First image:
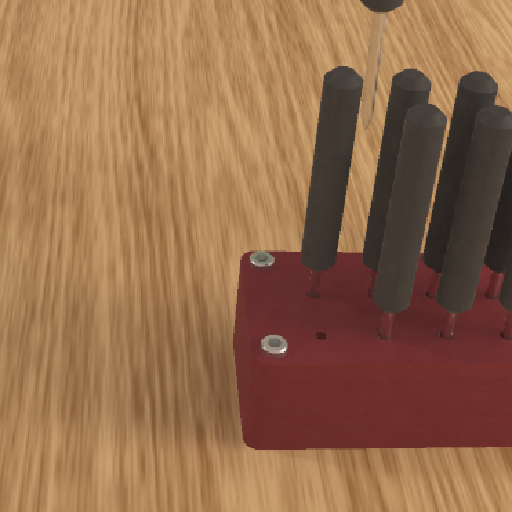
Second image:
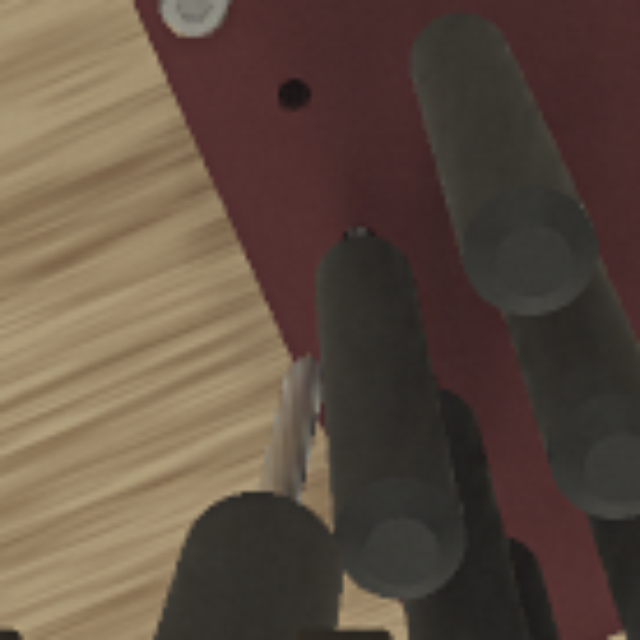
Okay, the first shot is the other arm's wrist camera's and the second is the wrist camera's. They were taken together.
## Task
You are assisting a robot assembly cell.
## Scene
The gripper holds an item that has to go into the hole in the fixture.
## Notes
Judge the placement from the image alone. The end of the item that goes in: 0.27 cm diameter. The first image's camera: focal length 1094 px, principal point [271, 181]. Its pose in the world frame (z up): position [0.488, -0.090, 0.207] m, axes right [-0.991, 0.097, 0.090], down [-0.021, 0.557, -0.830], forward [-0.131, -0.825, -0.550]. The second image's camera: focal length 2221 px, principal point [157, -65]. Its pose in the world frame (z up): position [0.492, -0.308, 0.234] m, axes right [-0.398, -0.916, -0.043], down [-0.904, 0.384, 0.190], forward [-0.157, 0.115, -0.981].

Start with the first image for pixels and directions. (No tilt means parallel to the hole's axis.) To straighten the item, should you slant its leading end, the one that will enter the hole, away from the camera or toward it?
toward
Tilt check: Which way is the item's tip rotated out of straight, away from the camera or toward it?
The tip is rotated 5.9° away from the camera.
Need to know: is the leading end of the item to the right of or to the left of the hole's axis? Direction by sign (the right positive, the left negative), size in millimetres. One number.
+2.7
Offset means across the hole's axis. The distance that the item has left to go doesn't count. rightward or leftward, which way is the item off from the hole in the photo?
rightward
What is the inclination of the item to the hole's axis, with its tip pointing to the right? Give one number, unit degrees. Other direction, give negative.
+1.8
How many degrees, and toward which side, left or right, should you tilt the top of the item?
1.8 degrees, right
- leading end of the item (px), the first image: [365, 130]
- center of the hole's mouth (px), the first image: [321, 334]
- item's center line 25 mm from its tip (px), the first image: [377, 30]
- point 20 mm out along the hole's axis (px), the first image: [331, 270]
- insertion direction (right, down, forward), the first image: [-0.09, 0.83, 0.55]
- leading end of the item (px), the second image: [310, 357]
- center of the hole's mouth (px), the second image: [294, 95]
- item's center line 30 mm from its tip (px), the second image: [266, 549]
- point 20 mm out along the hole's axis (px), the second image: [298, 156]
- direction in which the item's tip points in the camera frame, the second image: [0.15, -0.17, 0.97]
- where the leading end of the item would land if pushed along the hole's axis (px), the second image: [295, 123]
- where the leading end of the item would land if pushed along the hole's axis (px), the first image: [332, 337]
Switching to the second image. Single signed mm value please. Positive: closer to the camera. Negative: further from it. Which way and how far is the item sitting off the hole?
-2.7
